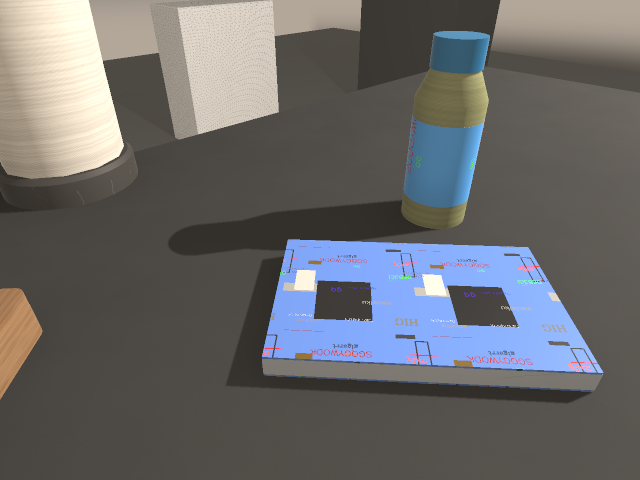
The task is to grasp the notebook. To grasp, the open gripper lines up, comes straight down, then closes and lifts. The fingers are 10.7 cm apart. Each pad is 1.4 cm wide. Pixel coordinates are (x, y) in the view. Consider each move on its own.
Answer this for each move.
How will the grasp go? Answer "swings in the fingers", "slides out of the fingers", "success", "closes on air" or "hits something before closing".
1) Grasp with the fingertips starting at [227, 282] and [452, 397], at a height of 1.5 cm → closes on air
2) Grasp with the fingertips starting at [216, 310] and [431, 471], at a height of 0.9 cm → slides out of the fingers
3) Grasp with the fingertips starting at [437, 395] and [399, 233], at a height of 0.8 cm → success
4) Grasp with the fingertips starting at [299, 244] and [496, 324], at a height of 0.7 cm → hits something before closing
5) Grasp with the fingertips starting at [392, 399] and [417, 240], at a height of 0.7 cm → success
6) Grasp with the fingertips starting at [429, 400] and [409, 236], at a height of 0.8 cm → success
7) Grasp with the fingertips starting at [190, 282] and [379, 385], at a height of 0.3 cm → hits something before closing
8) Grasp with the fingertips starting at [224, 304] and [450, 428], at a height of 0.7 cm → slides out of the fingers
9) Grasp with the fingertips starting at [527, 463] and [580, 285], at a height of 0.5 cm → slides out of the fingers
